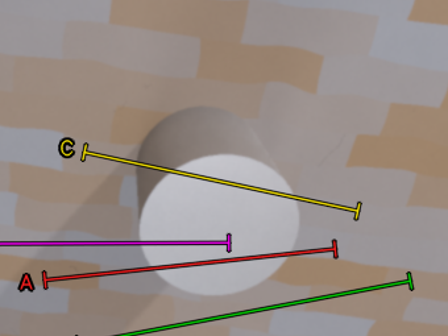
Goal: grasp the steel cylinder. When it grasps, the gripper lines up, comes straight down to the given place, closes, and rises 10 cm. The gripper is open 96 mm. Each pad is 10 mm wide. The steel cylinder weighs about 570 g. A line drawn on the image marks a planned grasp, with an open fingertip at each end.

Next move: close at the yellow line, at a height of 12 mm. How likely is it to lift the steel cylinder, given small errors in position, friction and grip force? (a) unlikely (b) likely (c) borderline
b
